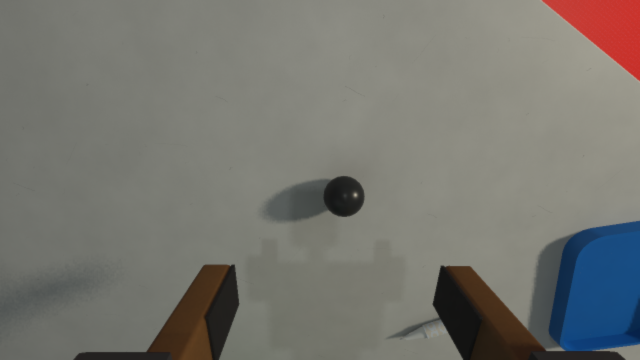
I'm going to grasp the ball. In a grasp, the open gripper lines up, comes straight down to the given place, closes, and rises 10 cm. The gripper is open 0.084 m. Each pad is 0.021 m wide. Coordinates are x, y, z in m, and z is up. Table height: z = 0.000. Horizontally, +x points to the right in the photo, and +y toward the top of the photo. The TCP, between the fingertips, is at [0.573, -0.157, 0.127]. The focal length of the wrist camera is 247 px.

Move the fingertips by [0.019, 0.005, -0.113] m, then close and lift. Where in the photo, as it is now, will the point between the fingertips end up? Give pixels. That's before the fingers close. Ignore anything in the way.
[348, 183]

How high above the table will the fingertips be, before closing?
0.015 m

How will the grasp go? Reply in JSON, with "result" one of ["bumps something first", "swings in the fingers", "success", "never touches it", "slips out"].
{"result": "success"}
